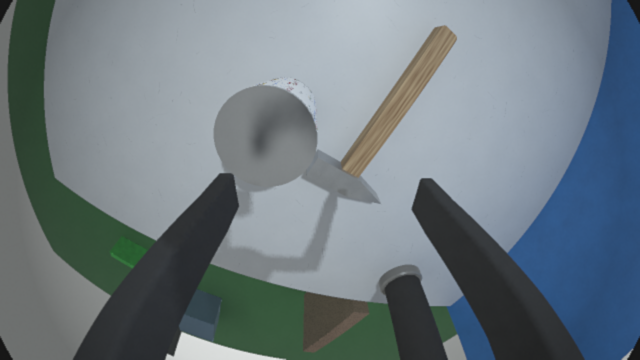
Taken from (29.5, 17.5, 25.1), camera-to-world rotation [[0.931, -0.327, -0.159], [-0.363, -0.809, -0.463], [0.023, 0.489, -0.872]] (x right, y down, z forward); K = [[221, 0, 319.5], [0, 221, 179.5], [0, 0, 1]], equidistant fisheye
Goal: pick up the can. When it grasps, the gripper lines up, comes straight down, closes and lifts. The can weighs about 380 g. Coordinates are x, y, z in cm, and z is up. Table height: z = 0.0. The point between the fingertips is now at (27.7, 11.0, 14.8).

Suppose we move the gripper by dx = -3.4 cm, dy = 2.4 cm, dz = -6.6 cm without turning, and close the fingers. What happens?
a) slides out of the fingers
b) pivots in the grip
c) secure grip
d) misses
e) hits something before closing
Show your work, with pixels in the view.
Open fingertips: (214, 139) and (338, 140)
Their height above the table: 8.2 cm
Way in: clear.
The fingers overlap it by 2.8 cm from their tips.
Width at the pads: 7.3 cm
Once gripped, the pads press on it head-on.
Weight: about 380 g
Center of mass: (276, 120), 0.9 cm horizontally from the middle of where it's gripped
The pads can hold that.
Answer: c

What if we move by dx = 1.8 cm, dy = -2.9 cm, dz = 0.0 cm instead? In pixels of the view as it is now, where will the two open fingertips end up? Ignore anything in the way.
(286, 220) and (442, 218)

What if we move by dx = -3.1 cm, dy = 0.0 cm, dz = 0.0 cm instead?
(199, 206) and (367, 212)

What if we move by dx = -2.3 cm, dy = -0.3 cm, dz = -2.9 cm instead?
(225, 183) and (371, 187)

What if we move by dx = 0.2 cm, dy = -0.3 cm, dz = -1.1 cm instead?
(246, 185) and (412, 189)

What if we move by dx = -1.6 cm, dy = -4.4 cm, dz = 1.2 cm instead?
(248, 260) and (404, 260)

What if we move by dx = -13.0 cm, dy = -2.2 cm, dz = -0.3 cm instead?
(146, 250) and (248, 266)

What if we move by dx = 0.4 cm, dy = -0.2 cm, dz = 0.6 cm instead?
(240, 197) and (425, 200)

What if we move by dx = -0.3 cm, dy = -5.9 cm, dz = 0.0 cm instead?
(278, 258) and (418, 255)
